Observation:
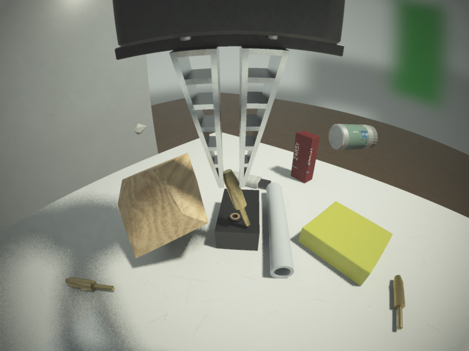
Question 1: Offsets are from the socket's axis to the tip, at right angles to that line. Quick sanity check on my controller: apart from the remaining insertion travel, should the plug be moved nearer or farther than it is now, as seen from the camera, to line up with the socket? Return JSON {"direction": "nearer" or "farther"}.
{"direction": "farther"}
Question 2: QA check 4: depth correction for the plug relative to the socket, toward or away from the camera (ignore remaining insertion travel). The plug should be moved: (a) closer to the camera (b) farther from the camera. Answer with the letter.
b
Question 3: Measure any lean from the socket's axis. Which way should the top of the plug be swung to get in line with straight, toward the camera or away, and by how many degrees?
Toward the camera, 5.4°
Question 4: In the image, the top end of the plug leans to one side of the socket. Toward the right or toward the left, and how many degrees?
Toward the left, 18.3°
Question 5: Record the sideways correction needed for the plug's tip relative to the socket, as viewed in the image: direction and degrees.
Left, 18.3°
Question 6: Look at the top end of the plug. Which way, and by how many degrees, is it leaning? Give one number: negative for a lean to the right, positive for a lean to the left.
+18.3°
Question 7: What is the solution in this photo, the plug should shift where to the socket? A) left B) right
A
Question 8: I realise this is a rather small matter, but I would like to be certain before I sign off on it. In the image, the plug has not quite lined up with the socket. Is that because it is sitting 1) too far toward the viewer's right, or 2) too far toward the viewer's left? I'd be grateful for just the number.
1
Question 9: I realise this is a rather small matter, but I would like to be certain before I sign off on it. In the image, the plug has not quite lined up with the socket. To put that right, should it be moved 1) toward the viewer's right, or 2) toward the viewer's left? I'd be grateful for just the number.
2
